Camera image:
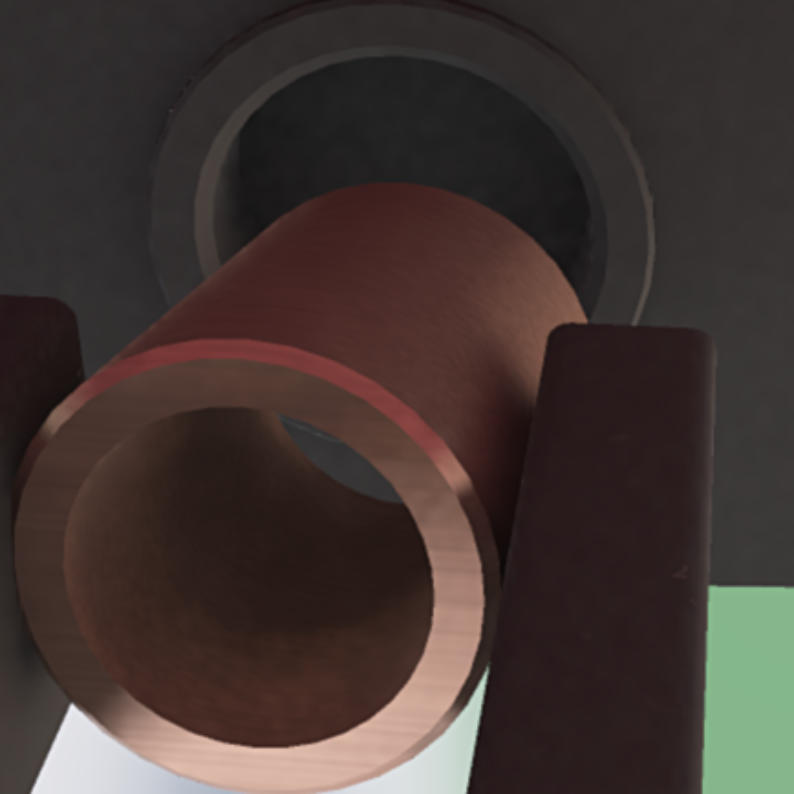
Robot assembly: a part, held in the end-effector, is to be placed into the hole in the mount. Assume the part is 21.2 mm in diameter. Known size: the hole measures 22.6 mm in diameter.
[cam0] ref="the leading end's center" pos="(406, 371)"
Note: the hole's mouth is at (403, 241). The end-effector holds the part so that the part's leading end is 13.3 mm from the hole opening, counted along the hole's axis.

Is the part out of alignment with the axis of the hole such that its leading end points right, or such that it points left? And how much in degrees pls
Right, 10°

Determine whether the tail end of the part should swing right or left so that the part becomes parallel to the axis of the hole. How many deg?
Right, 10°

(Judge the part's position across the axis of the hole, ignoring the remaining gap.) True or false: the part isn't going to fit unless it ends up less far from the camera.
True

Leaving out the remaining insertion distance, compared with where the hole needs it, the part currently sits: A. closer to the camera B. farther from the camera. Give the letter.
B

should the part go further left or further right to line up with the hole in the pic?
further left

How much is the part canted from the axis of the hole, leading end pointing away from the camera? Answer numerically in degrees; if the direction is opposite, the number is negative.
8

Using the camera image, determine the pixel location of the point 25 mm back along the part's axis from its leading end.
(277, 544)

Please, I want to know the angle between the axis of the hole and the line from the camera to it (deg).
25°

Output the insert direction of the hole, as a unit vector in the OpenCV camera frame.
[-0.09, -0.52, 0.85]

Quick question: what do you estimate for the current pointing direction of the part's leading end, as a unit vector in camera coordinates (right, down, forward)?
[0.03, -0.36, 0.93]

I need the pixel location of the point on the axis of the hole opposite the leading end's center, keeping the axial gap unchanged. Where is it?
(382, 343)

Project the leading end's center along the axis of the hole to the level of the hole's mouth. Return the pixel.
(425, 267)
